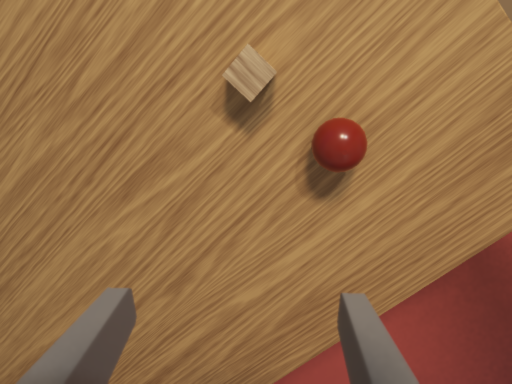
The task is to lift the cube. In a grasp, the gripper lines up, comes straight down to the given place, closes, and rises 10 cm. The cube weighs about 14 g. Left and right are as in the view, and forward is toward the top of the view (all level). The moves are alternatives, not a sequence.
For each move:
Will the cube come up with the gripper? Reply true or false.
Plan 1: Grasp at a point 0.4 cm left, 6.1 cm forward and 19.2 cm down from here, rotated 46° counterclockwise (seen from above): true
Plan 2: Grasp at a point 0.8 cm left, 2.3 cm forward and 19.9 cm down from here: false
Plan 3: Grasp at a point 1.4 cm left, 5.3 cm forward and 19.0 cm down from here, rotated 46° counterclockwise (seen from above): true
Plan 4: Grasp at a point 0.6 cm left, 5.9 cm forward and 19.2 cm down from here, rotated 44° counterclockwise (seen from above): true
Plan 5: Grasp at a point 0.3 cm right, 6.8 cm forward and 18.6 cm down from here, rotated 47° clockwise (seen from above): true
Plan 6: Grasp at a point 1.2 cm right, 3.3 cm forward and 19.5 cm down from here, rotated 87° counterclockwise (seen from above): false
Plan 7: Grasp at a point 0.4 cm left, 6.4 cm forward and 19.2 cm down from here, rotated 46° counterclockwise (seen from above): true
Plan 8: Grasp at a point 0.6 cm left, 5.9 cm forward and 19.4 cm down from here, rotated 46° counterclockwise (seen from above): true
